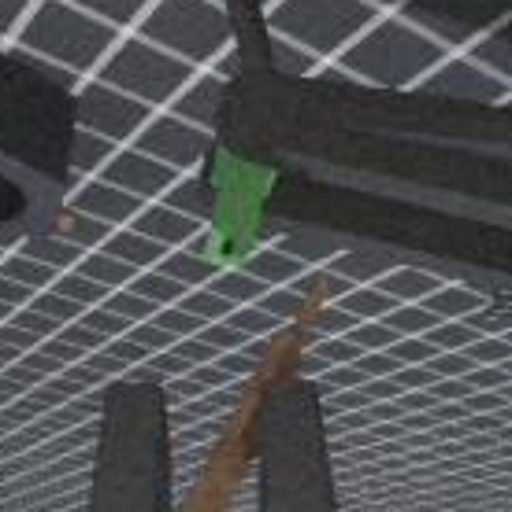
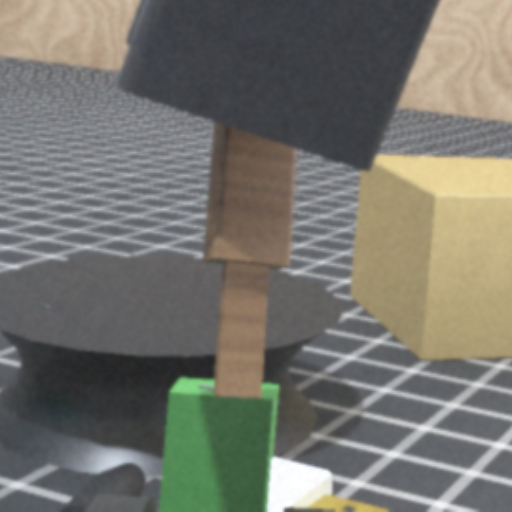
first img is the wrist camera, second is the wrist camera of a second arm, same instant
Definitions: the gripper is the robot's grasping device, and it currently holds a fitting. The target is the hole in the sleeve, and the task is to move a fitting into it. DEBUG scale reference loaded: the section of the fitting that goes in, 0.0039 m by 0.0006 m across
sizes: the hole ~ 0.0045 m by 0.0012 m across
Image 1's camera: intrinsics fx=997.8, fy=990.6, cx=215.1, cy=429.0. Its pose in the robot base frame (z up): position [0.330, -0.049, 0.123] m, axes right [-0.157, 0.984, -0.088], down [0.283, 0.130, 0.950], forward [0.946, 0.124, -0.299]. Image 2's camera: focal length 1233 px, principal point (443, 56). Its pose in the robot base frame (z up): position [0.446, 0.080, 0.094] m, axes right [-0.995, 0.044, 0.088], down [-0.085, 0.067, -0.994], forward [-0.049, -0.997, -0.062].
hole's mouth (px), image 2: (225, 388)
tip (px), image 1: (324, 282)
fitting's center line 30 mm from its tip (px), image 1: (229, 460)
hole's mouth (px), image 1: (227, 248)
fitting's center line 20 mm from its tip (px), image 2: (254, 156)
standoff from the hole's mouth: 3 mm
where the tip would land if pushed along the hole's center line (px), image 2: (234, 429)
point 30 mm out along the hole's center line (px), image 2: (254, 66)
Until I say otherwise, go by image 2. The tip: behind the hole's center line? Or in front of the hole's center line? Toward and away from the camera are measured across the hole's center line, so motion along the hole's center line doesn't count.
in front
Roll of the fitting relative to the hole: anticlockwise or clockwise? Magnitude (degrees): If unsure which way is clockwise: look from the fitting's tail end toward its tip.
anticlockwise, 31 deg
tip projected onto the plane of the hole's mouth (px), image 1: (327, 266)
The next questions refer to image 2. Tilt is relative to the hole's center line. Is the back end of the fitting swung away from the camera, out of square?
Yes
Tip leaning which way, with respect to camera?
Toward the camera.
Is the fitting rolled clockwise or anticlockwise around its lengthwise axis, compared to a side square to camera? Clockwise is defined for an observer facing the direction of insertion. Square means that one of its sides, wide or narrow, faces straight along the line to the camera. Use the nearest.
anticlockwise
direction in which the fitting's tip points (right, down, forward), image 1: [0.46, -0.84, 0.28]
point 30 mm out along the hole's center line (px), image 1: (182, 440)
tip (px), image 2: (237, 396)
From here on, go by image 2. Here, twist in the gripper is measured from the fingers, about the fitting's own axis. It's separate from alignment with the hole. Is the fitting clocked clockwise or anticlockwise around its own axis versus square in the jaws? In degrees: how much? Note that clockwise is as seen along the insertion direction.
anticlockwise, 20 deg
